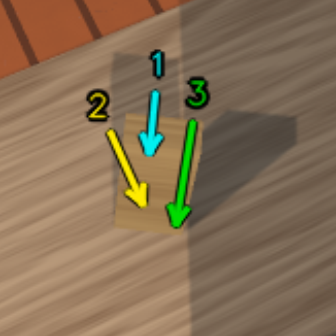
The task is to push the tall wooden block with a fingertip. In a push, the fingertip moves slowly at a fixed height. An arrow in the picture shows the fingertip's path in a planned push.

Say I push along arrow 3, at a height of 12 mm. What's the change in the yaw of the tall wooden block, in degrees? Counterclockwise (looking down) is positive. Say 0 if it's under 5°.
-59
